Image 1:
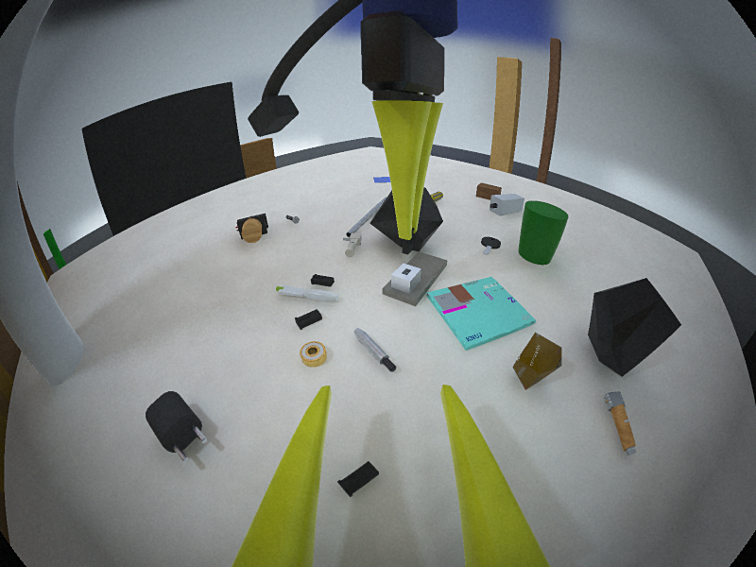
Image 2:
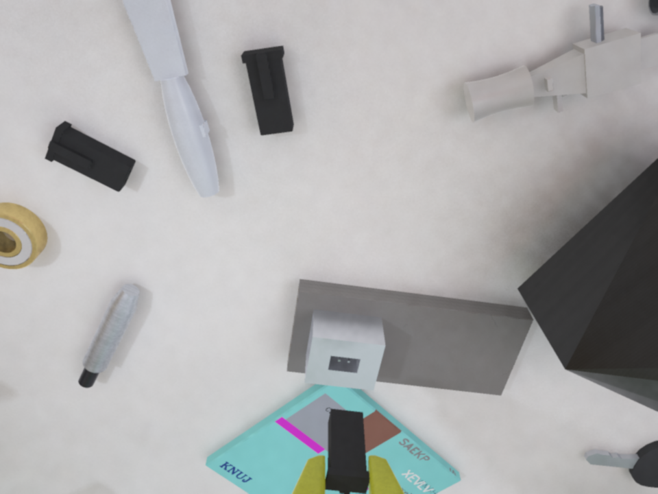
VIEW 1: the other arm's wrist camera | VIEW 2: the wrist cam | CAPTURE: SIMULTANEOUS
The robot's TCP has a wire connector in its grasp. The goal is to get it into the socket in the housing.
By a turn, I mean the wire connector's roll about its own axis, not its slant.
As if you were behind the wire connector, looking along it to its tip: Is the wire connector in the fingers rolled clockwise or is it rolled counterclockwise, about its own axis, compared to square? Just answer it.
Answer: Clockwise
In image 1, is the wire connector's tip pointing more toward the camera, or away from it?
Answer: Away
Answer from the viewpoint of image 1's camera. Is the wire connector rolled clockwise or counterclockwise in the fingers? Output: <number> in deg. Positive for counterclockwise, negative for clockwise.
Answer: -8.6
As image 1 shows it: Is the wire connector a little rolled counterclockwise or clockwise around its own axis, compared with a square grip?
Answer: Clockwise
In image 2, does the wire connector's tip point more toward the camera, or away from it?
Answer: Away
